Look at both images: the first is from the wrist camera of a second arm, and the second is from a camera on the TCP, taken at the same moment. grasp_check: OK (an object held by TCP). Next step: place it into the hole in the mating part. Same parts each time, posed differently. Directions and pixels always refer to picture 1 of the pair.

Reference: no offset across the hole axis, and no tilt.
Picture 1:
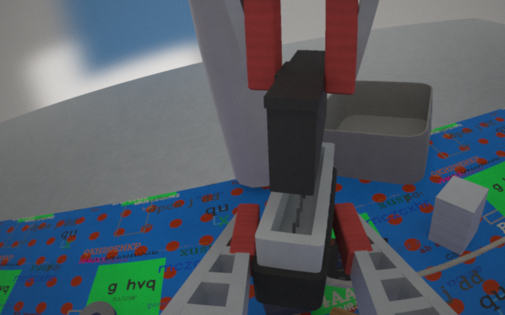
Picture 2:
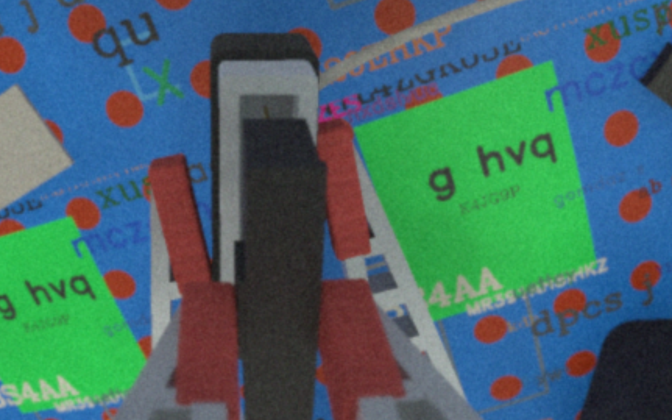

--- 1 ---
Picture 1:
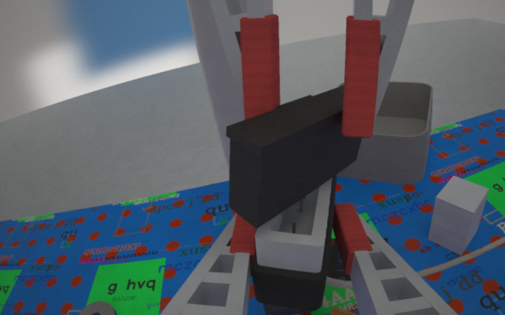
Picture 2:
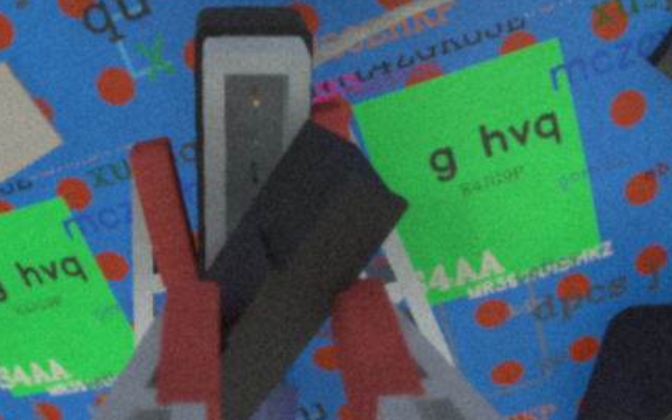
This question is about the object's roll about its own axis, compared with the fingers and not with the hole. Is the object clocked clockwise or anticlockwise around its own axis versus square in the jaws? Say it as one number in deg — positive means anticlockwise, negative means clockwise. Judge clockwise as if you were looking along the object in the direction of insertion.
-31
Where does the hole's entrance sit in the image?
[303, 181]

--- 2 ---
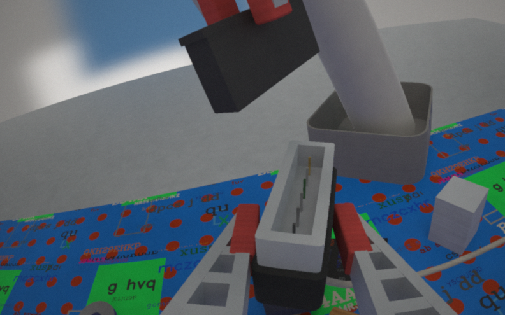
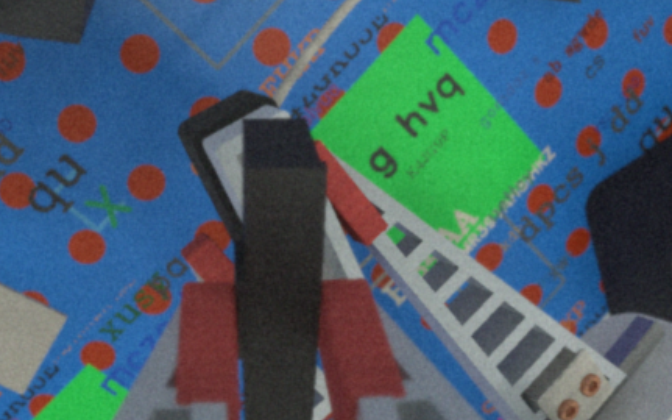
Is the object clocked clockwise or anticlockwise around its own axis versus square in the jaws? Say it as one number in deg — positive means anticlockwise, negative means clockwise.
0
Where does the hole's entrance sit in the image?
[303, 181]

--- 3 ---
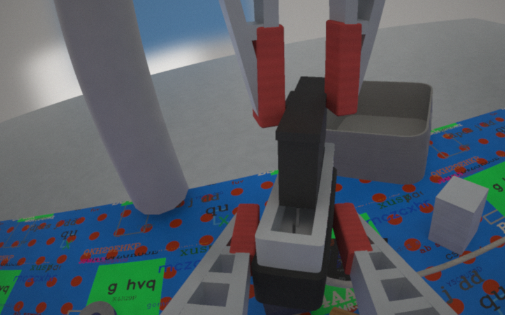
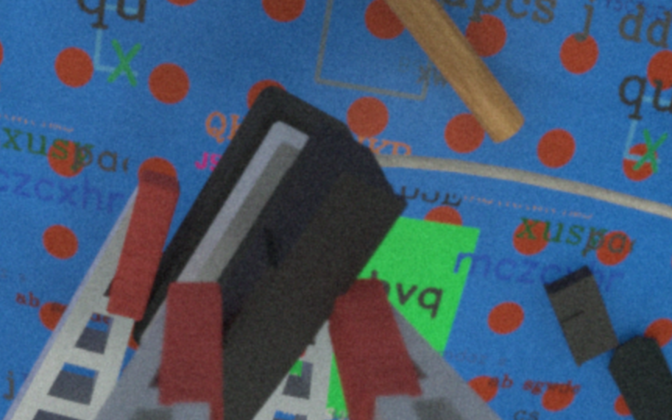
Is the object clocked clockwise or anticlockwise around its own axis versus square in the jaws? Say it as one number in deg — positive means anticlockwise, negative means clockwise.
-29
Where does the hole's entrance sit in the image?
[303, 181]
